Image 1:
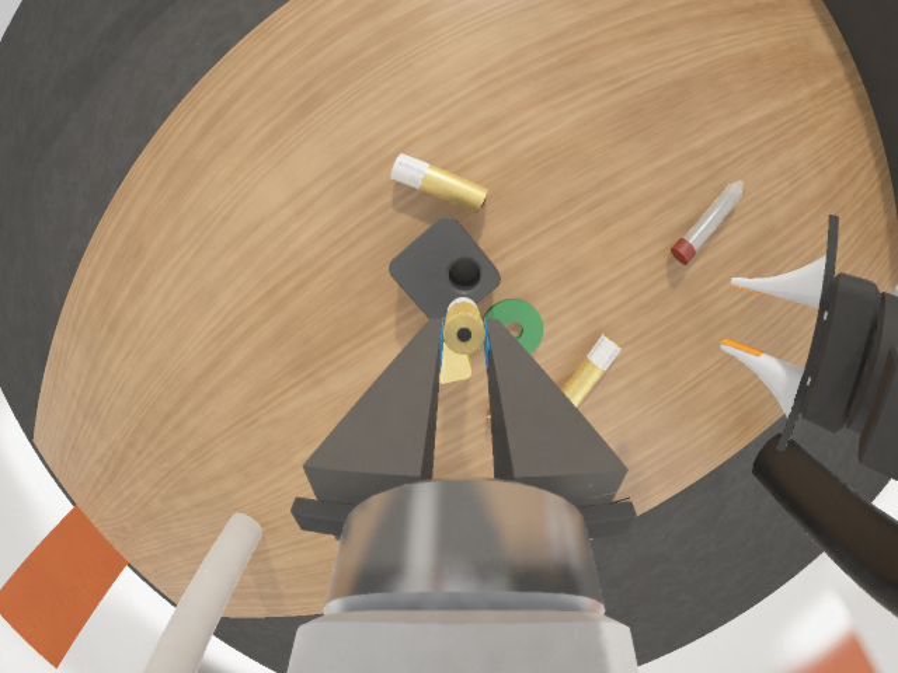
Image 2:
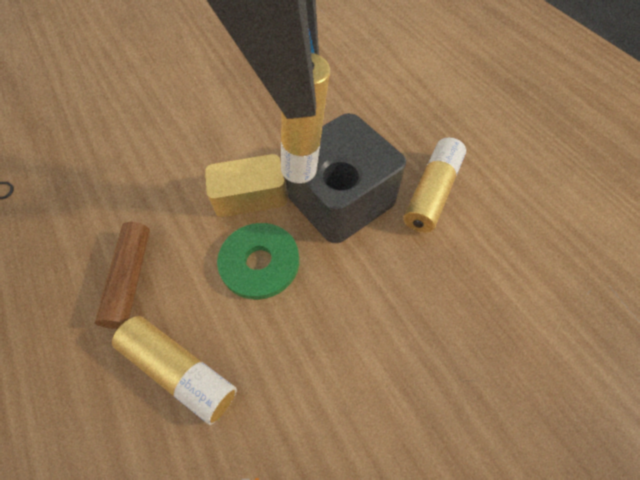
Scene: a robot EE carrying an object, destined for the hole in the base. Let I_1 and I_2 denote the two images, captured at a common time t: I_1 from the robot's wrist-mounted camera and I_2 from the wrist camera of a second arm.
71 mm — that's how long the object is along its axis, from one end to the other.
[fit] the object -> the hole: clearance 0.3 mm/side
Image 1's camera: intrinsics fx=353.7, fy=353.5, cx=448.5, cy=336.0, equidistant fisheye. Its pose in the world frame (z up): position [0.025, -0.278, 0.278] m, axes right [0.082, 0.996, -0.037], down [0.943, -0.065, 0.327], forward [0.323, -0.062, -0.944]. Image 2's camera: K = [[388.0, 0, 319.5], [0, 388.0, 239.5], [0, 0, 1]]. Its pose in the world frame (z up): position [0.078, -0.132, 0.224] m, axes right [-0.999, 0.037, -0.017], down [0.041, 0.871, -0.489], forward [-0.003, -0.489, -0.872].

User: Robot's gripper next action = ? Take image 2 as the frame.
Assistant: Tilt the object's tail end 6.5° left, pivoting on its tip. Move the object 25 mm right and 3 mm toward the camera. Then push it straight in.
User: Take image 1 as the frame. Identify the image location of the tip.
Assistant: (462, 312)
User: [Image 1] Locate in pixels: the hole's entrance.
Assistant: (464, 275)
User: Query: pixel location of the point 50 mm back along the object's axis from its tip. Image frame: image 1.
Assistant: (463, 326)
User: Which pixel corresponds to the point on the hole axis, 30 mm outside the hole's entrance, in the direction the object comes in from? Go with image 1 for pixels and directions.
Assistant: (464, 283)
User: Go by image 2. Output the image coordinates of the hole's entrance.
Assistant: (340, 173)
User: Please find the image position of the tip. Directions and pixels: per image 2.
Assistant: (298, 169)
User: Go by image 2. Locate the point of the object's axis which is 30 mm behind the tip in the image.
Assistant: (301, 132)
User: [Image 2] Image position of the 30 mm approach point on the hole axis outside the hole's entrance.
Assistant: (342, 137)
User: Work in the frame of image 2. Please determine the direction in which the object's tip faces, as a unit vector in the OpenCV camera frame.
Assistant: [-0.10, 0.48, 0.87]
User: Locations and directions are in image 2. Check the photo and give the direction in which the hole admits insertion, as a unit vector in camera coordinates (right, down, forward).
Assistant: [0.02, 0.49, 0.87]
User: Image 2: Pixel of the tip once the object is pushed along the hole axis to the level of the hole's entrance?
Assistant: (298, 171)
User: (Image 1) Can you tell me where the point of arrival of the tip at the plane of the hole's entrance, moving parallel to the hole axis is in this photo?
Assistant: (462, 311)
